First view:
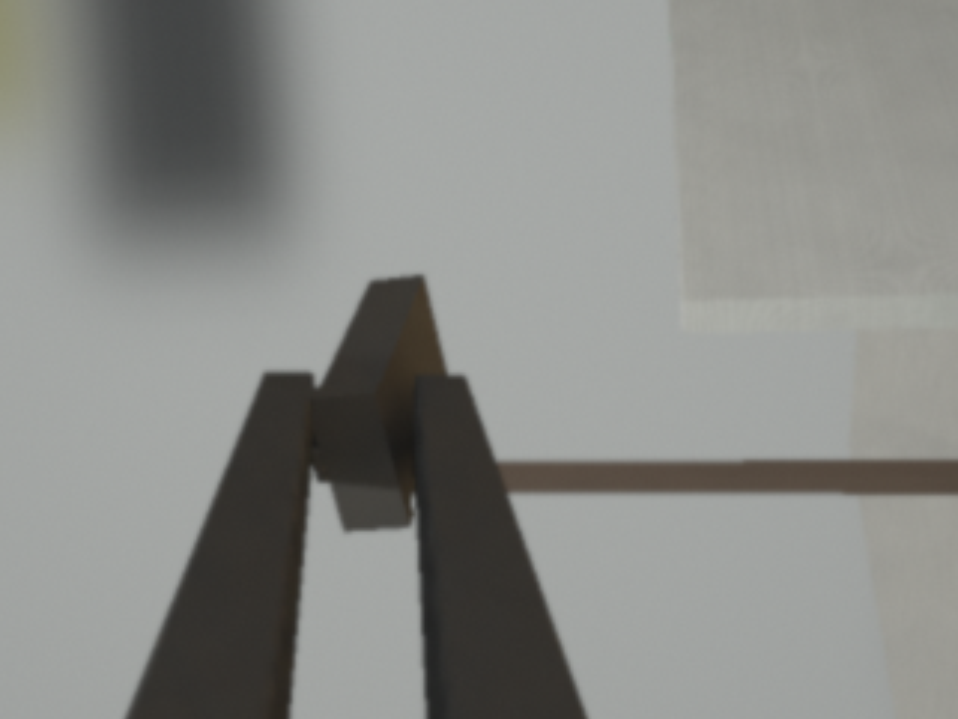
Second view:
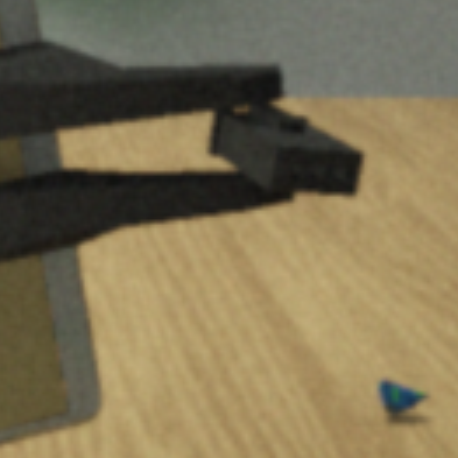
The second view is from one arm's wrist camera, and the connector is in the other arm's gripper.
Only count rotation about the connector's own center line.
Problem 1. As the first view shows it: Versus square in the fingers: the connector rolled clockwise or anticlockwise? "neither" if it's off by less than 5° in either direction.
Anticlockwise
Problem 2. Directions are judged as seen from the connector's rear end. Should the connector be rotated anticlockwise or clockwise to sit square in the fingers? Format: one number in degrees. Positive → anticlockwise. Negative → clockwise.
-14.5
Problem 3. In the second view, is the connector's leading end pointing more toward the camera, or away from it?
Toward
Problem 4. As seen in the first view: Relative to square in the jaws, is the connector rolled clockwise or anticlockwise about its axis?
Anticlockwise
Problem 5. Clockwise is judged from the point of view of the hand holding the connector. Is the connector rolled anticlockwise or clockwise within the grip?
Anticlockwise
